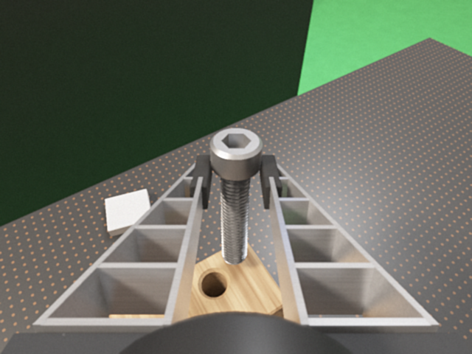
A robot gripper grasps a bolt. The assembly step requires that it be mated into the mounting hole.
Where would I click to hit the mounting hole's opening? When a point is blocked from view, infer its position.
(214, 283)

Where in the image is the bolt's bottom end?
(234, 255)

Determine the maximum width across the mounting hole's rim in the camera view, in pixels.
27 px

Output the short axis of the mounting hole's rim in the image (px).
25 px

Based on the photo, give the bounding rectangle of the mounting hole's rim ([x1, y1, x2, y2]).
[200, 270, 227, 296]

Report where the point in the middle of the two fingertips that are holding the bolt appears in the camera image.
(235, 165)

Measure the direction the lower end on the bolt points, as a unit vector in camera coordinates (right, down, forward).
[-0.01, 0.77, 0.64]

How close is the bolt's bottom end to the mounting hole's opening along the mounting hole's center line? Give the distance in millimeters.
10.2 mm

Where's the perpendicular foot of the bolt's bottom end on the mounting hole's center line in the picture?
(213, 276)

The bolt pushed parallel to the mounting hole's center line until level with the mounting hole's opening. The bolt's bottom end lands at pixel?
(234, 262)

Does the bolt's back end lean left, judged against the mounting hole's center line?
No

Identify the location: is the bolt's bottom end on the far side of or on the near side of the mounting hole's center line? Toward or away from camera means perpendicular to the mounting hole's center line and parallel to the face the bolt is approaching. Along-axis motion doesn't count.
Far side

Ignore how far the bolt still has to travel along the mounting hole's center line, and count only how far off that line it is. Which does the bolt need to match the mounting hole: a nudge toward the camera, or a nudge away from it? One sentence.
It needs a nudge toward the camera.

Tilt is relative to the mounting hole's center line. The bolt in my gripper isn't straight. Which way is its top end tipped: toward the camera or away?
Away from the camera.

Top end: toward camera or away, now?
away
